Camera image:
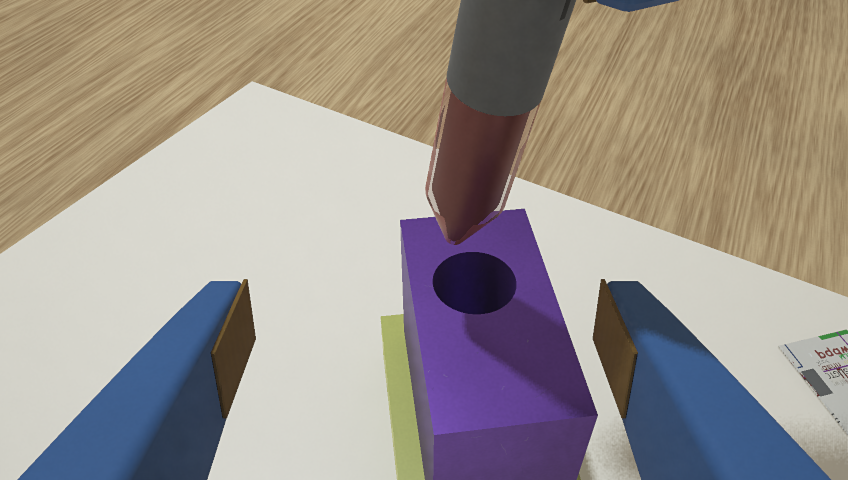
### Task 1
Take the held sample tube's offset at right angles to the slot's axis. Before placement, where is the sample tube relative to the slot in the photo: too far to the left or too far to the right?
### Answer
It's too far to the left.
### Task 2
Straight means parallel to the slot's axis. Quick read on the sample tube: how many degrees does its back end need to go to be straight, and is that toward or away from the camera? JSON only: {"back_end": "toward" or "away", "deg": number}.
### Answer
{"back_end": "away", "deg": 8}
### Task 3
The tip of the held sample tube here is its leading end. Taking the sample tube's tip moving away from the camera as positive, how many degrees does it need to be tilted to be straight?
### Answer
-8°
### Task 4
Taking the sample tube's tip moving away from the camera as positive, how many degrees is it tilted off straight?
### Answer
8°
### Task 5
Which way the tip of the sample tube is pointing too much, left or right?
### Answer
It points too much to the left.
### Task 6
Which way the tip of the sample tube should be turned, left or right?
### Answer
It should be turned to the right.
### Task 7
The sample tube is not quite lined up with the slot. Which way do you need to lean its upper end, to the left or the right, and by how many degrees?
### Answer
To the left, 8°
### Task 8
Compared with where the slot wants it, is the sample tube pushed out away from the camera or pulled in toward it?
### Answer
Pulled in
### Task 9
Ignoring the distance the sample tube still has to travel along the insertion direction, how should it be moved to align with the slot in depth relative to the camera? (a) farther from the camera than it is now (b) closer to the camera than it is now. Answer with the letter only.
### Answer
a
